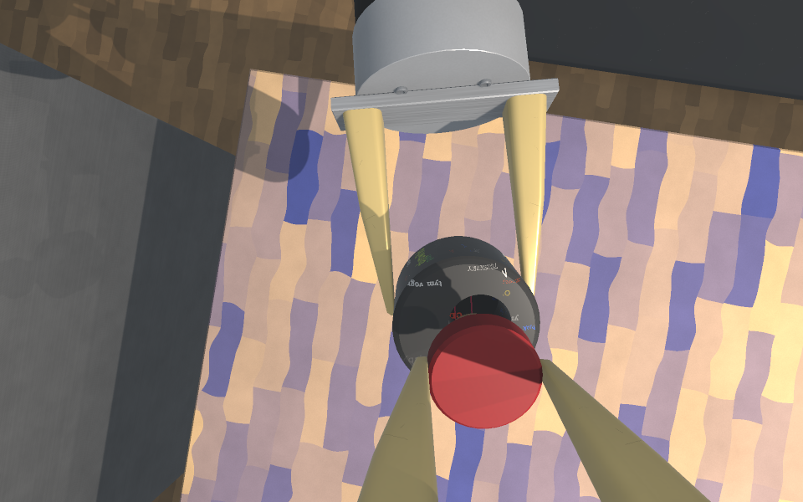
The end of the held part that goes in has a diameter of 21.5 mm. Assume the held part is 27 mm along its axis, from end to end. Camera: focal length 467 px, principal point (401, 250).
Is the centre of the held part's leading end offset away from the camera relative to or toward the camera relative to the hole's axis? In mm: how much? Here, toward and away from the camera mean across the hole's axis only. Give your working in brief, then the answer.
Leading end at (472, 337), hole at (479, 324)
Gap along the axis ≈ 15.3 mm
Pushed straight in, it lands at (467, 319)
Its miss has a component of 8.9 px toward the camera
Scale that way ≈ 2.68 px/mm
Offset = 8.9 / 2.68 = 3.3 mm
Answer: 3.3 mm toward
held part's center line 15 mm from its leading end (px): (479, 359)
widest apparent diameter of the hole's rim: 64 px
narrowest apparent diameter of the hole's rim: 58 px
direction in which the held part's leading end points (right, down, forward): [0.02, -0.24, 0.97]
